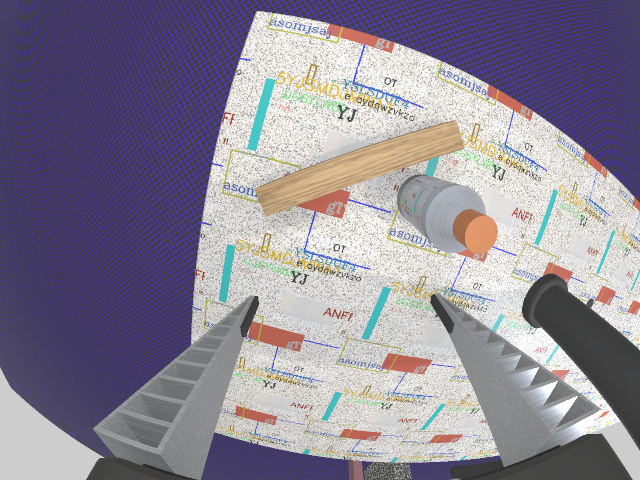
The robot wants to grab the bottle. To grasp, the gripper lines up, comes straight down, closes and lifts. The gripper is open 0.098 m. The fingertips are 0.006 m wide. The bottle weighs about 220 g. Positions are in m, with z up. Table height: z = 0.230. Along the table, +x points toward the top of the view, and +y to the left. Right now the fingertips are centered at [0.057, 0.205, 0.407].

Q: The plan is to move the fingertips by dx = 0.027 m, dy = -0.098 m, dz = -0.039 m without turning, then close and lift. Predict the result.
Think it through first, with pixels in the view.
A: Open fingertips: [416, 235] and [529, 235]
Their height above the table: 0.138 m
Way in: clear.
The fingers overlap it by 0.004 m from their tips.
Width at the pads: 0.027 m
Once gripped, the pads press on it head-on.
Weight: about 220 g
Center of mass: [439, 209], 0.002 m horizontally from the middle of where it's gripped
The pads can hold that.
Answer: It's held firmly, and lifts cleanly.

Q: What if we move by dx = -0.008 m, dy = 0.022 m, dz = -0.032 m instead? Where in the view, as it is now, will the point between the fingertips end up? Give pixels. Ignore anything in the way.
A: [310, 287]

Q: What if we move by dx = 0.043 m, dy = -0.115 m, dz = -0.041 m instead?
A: [499, 214]
